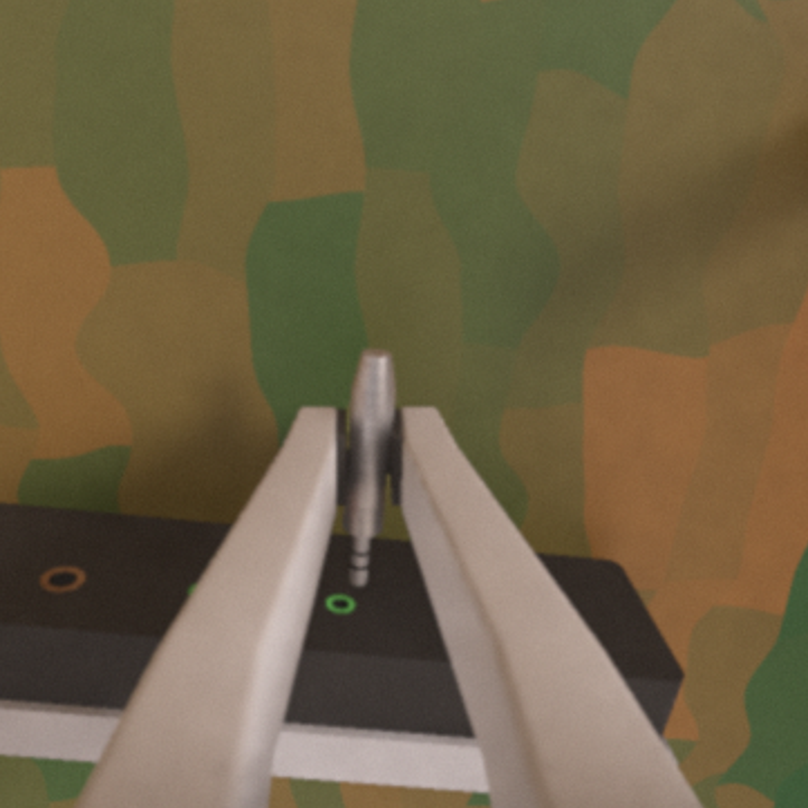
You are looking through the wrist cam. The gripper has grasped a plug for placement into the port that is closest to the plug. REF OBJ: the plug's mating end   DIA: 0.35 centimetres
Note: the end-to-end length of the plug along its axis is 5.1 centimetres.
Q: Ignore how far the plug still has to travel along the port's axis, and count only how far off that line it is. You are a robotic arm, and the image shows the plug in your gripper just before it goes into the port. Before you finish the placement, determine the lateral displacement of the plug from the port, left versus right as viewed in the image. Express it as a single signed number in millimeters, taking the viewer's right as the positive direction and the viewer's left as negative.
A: +3.2 mm

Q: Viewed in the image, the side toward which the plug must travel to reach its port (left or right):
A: Left

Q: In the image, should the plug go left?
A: Yes

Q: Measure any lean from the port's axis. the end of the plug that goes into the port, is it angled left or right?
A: right

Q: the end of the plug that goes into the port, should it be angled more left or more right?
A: left
